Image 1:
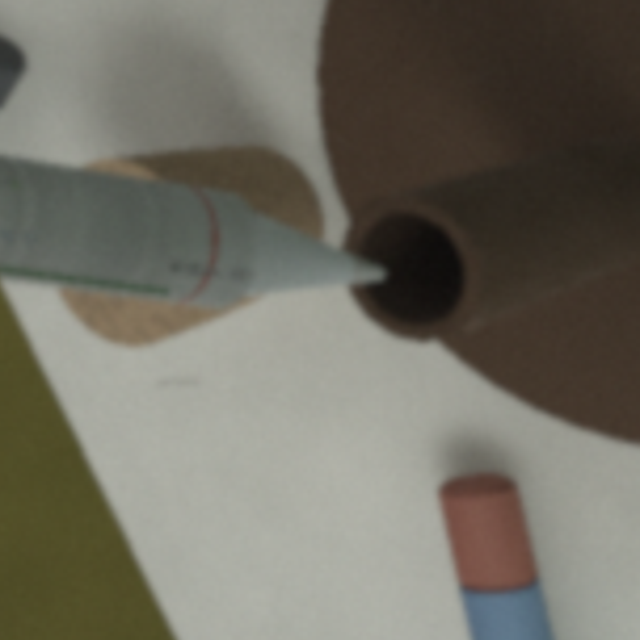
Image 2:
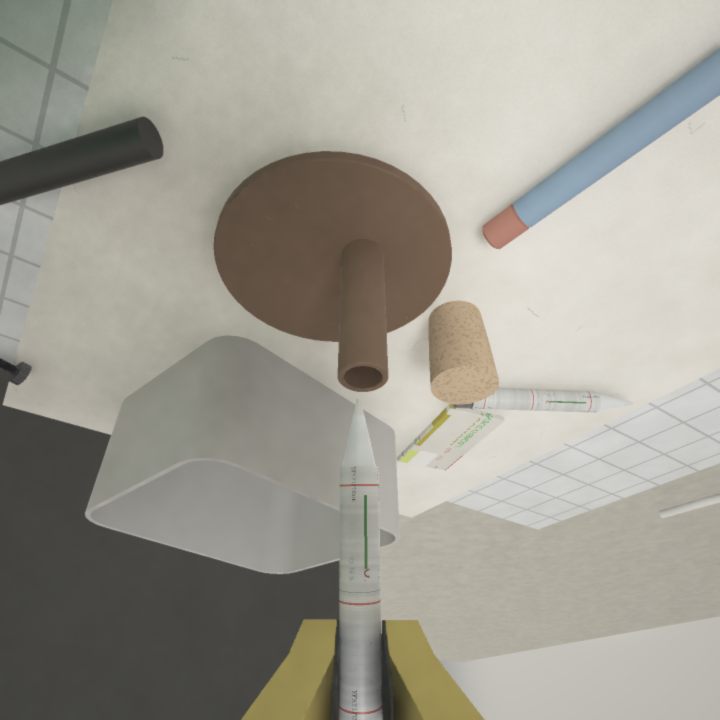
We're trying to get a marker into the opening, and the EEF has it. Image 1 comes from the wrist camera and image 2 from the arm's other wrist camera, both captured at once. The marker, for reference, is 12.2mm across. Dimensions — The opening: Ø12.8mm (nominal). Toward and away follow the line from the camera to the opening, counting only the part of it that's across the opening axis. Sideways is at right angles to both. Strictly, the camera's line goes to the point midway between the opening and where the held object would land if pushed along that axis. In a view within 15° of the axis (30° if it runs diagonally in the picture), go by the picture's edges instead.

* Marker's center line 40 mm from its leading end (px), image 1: [72, 227]
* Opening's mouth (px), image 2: [362, 378]
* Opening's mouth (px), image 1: [408, 268]

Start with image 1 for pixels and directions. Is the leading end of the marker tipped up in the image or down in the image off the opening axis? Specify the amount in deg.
Down, 20°

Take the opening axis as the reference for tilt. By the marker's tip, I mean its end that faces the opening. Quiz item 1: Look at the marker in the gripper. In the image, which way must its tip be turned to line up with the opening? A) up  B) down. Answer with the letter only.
A
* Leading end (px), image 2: [358, 398]
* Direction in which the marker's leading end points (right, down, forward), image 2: [-0.01, -0.97, 0.25]
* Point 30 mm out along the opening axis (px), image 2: [363, 460]
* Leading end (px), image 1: [380, 273]

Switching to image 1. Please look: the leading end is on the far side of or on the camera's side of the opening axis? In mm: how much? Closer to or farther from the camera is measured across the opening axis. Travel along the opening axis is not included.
Camera's side, 1 mm

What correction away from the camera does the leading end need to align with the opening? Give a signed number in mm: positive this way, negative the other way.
1
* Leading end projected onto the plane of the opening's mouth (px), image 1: [417, 261]

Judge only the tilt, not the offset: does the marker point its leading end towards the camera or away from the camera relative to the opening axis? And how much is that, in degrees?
Towards, 13°

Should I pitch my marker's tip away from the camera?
Yes.
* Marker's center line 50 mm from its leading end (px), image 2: [359, 564]
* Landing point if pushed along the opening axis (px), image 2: [358, 377]

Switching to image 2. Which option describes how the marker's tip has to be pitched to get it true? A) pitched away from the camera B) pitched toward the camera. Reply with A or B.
A
